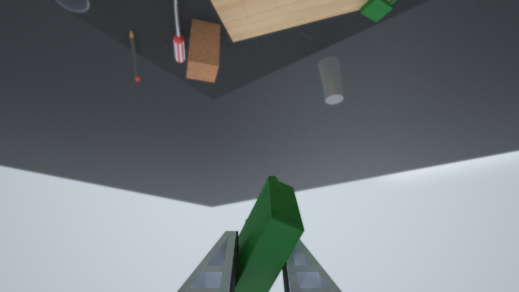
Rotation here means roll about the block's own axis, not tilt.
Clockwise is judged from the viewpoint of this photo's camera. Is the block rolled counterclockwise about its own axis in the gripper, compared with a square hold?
No
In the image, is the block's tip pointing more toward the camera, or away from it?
Away
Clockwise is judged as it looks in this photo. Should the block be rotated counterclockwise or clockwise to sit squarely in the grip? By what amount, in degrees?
Counterclockwise, 25°
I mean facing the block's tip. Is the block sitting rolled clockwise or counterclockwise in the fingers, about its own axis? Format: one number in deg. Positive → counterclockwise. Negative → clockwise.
25
